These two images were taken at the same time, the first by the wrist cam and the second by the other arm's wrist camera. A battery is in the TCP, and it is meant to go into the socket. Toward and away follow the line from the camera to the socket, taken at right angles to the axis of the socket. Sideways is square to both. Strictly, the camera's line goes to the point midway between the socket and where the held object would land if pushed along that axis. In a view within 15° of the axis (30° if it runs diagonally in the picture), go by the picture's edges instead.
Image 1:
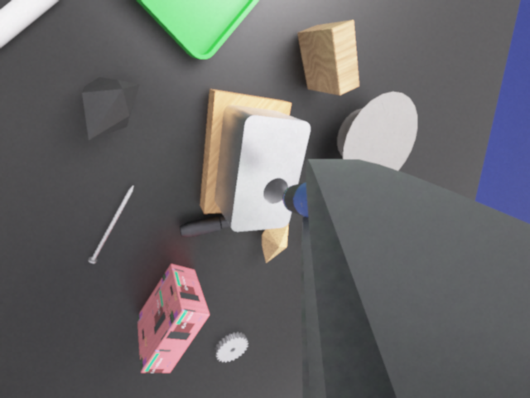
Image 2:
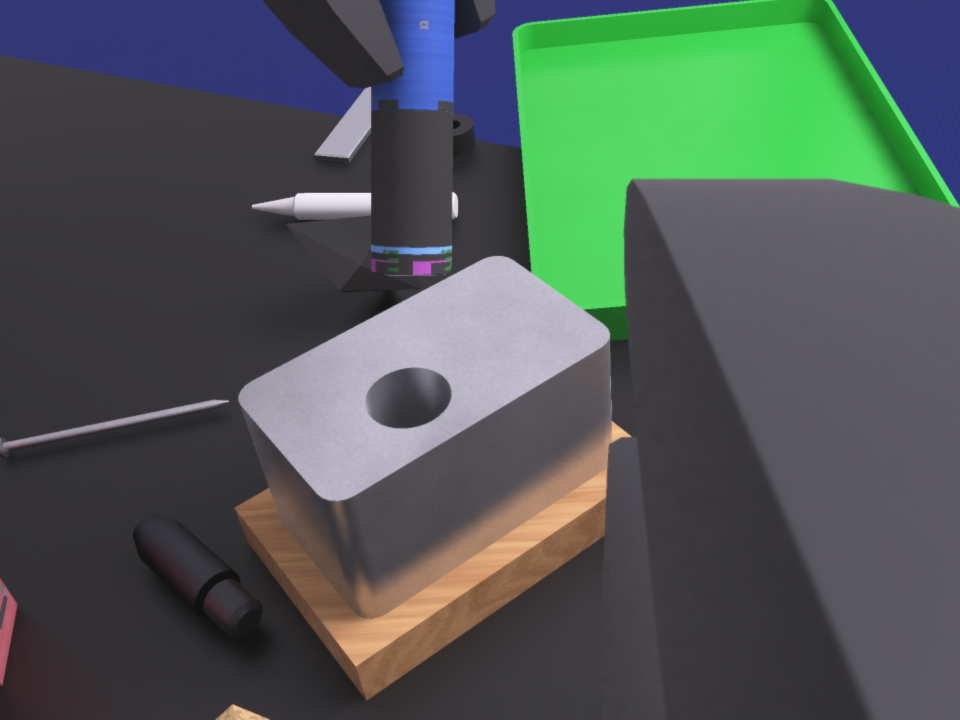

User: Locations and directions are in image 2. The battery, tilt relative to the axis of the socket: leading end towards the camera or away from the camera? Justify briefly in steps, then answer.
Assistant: If it were straight, the battery would be seen about 53° from end-on
It's seen about 85° from end-on
Its rear end leans 85 - 53 = 32° away from the camera, so its leading end points towards the camera
Answer: Towards
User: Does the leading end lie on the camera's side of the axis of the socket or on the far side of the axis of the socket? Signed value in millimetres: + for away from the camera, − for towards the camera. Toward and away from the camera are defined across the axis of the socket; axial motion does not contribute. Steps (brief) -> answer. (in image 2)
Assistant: Image 2: leading end at (411, 272), socket at (408, 397)
Image 1: leading end at (296, 198), socket at (276, 191)
Let g be the gap along the axis, d the offset away from image 2's camera, and s the offset to the right in image 2
s ≈ 6.2 mm
In image 2 it looks 27.7 mm out along the axis: 0.73 g + 0.68 d - 0.01 s = 27.7
In image 1 it looks 13.0 mm out along the axis: 0.6 g - 0.79 d - 0.13 s = 13.0
Solving: g = 31.8 mm, d = 6.7 mm
Answer: 6.7
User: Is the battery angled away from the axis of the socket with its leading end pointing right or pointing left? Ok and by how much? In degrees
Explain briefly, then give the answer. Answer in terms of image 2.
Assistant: Leading end at (411, 272)
50 mm back along its center line: (412, 45)
If it were straight, that would be at (375, 71)
The difference has a component of 44.6 px right
At about 4.8 px/mm, that's 44.6 / 4.8 = 9.3 mm
Its rear end leans asin(9.3 / 50) = 11° that way, so its leading end points left
Answer: 11 degrees left
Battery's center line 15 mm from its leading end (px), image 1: (301, 199)
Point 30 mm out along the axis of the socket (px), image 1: (296, 209)
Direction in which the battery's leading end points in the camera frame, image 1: [-0.11, -0.01, 0.99]
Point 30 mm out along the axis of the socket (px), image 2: (389, 301)
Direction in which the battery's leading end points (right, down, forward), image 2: [-0.01, 0.98, 0.18]
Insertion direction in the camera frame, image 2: [0.10, 0.74, 0.67]
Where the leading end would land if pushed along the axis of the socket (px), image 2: (429, 374)
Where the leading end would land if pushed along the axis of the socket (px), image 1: (274, 180)
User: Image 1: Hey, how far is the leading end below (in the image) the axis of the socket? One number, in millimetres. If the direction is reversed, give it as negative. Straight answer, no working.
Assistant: -5.1
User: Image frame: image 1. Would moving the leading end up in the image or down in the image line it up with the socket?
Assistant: Down
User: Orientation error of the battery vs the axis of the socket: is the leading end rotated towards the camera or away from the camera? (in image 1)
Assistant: Away
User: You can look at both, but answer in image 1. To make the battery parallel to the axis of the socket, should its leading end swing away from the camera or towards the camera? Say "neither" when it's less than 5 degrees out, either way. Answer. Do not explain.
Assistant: Towards
